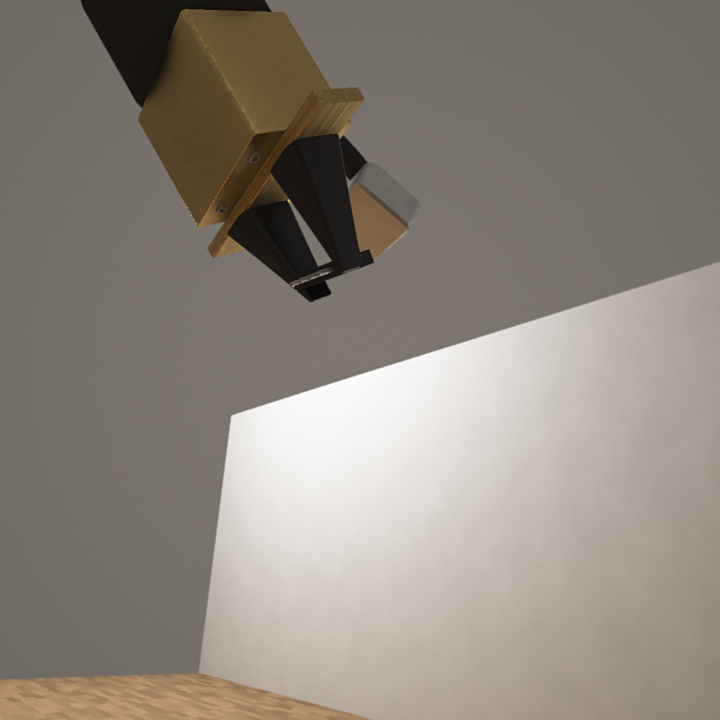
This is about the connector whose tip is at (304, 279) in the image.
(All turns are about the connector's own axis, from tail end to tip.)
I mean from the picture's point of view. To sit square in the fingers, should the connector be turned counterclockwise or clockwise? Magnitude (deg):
counterclockwise, 17 degrees
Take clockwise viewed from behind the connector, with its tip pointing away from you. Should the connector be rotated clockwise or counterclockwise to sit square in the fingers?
clockwise
